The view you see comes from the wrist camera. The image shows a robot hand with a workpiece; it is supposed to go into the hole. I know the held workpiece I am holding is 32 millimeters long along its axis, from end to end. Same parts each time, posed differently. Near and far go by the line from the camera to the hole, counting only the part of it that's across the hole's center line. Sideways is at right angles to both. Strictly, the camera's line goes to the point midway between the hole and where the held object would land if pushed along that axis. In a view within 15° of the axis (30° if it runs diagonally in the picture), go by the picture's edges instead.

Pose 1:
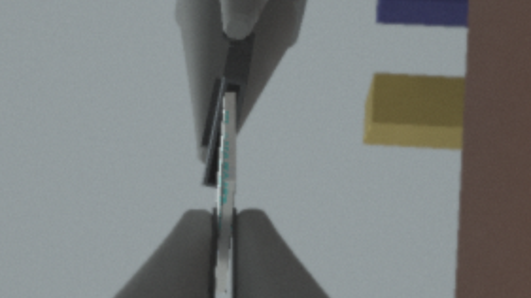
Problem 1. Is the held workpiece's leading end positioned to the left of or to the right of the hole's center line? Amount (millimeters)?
1 mm right

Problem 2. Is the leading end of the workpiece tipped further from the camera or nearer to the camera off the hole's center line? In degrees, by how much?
1° further

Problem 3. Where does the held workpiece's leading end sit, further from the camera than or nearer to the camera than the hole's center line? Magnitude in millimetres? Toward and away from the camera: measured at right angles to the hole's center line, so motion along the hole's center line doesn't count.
2 mm nearer
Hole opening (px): (223, 135)
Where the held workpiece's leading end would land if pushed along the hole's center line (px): (229, 127)
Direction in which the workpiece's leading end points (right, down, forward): [0.01, -0.53, 0.85]

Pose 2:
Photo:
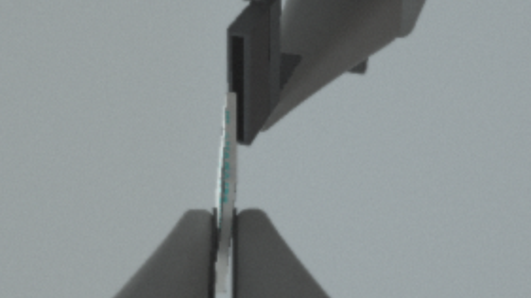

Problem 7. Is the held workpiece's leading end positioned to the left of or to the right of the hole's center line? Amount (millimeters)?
5 mm right

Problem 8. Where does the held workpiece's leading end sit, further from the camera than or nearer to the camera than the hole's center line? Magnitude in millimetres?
2 mm further
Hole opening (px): (238, 90)
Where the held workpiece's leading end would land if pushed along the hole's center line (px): (251, 109)
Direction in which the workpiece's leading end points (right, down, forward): [0.01, -0.53, 0.85]

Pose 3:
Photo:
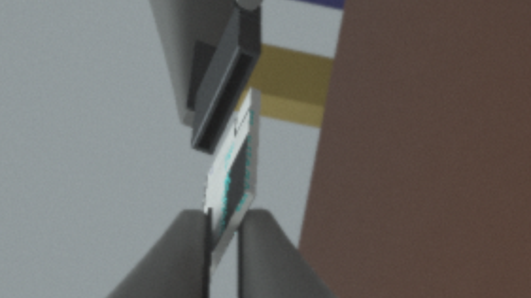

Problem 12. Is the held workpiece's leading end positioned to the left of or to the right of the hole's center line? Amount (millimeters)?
2 mm right

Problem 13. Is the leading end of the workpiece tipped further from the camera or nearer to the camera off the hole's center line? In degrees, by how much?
3° nearer

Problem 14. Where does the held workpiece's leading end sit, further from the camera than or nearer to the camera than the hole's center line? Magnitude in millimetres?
0 mm
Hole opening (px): (224, 103)
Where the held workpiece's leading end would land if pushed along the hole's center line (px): (234, 104)
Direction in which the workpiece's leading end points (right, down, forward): [0.06, -0.61, 0.79]

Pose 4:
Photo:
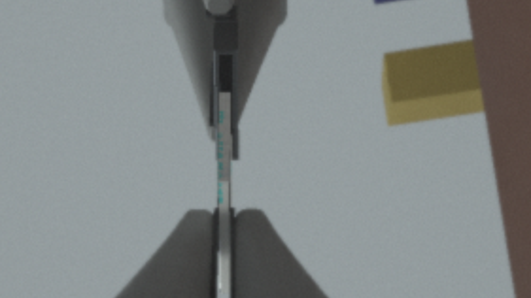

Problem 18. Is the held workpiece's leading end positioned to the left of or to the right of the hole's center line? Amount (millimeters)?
0 mm

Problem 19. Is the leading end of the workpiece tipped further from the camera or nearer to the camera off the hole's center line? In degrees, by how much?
0°

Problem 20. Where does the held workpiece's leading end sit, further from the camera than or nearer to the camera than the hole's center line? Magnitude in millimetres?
0 mm
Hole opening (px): (226, 107)
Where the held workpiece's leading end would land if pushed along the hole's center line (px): (226, 107)
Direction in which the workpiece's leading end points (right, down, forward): [0.01, -0.53, 0.85]

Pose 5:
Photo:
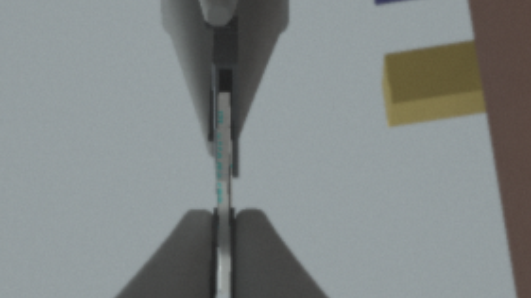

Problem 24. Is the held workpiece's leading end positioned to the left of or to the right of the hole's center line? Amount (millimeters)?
0 mm

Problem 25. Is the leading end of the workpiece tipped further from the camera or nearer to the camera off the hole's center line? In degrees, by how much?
0°

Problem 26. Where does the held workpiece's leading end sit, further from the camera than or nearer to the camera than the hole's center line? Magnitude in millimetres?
2 mm further
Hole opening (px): (226, 123)
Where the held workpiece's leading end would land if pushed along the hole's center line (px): (226, 132)
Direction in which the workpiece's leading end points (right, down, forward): [0.01, -0.53, 0.85]
